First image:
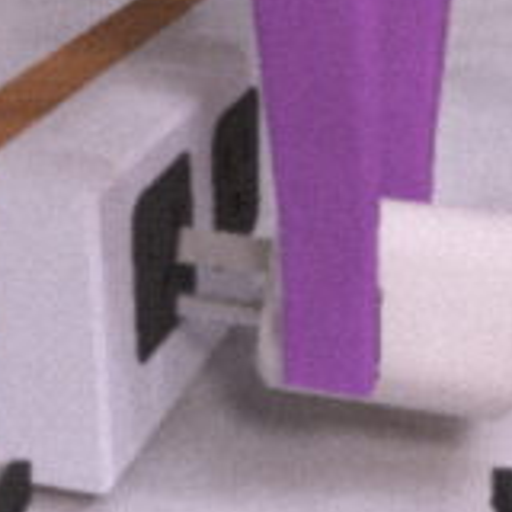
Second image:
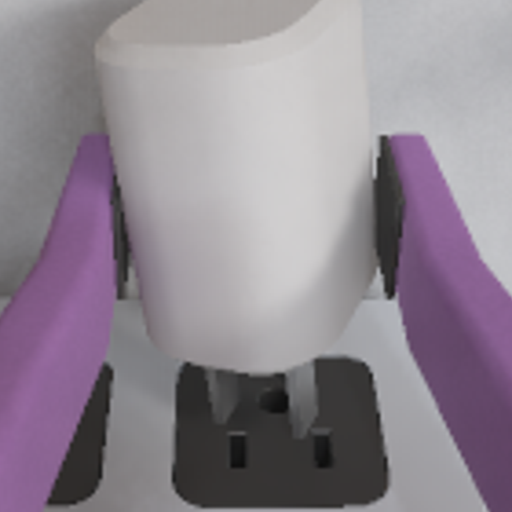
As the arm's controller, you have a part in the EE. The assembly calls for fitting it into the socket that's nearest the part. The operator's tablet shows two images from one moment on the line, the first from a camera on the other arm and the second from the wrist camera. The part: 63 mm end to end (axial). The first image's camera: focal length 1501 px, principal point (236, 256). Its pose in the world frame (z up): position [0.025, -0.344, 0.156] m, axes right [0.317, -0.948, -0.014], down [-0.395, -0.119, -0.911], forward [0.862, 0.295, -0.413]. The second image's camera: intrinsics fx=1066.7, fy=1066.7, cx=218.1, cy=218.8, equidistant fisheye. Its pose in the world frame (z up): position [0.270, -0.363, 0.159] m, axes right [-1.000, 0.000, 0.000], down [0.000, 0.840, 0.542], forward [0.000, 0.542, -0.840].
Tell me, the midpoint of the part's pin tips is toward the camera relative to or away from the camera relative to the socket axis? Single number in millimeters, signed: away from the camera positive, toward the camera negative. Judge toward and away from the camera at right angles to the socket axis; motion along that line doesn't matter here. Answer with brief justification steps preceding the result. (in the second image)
The second image: tip at (279, 399), socket at (278, 425)
The first image: tip at (181, 271), socket at (165, 257)
Let g be the gap along the axis, d the offset away from the second image's camera, and s the offset to the right in the second image
s ≈ -0.1 mm
In the second image it looks 4.0 mm out along the axis: 0.72 g + 0.69 d = 4.0
In the first image it looks 2.4 mm across the axis (down is positive): 0.93 d + 0.37 s = 2.4
Solving: g = 3.0 mm, d = 2.6 mm
Answer: +2.6

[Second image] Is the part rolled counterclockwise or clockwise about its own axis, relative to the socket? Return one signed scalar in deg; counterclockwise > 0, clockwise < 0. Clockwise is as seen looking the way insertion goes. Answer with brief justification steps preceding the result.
Across its tip, its midline runs from (237, 391) to (322, 406)
Matched to the socket, that would run from (233, 403) to (325, 394)
So it's rolled about 25° clockwise
Answer: -25

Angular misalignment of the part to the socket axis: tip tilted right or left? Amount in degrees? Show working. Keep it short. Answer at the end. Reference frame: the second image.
Tip at (279, 399)
50 mm back along its center line: (241, 95)
If it were straight, that would be at (291, 105)
The difference has a component of 51.6 px left
At about 7.8 px/mm, that's 51.6 / 7.8 = 6.6 mm
Its tail end leans asin(6.6 / 50) = 8° that way, so its tip points right
Answer: right, 8 degrees

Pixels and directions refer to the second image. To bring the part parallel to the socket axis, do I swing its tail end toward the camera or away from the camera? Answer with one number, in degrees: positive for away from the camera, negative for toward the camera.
-4
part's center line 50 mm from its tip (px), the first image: (451, 309)
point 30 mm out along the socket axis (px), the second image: (286, 265)
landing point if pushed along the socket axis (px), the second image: (278, 413)
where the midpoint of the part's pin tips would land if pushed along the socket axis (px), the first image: (165, 269)
